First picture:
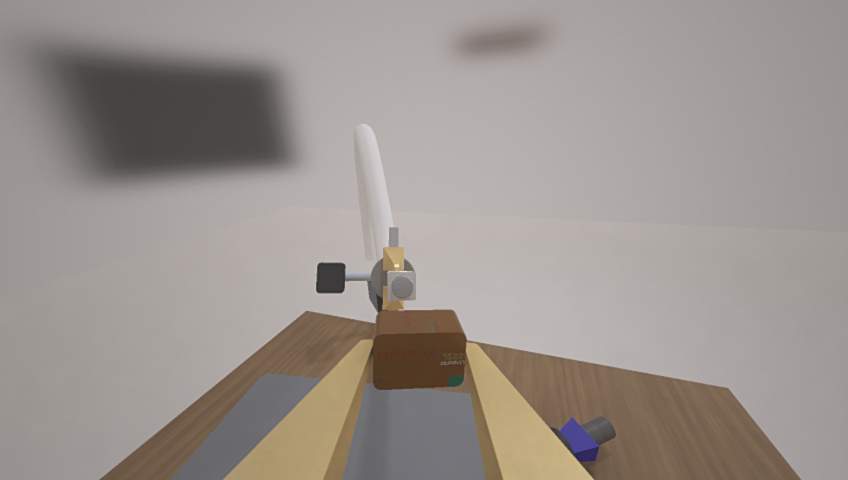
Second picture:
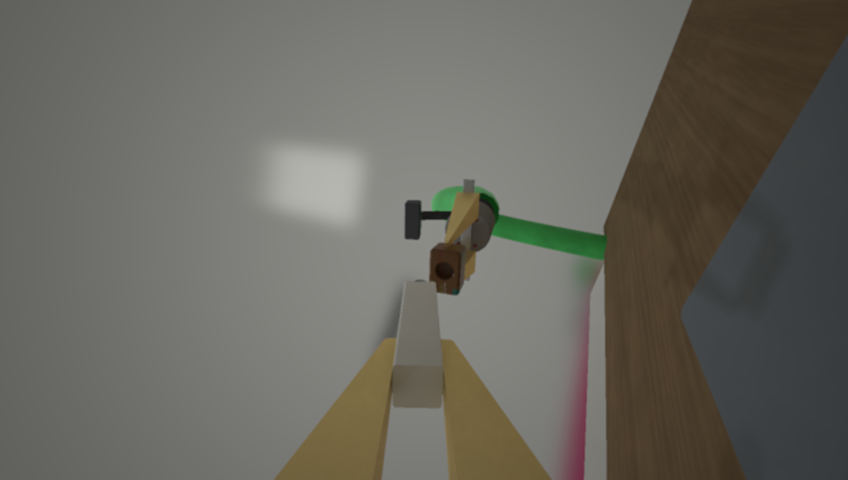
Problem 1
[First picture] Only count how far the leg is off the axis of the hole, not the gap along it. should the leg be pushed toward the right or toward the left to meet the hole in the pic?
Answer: toward the right

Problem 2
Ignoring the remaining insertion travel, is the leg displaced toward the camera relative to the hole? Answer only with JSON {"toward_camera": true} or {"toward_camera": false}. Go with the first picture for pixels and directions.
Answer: {"toward_camera": true}

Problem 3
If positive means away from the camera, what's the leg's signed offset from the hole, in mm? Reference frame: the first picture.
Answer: -6 mm

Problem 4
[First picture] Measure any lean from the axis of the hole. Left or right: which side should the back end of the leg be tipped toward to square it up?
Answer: Right

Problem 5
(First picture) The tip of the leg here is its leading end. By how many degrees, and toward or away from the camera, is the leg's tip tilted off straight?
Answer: 18 degrees, toward the camera.
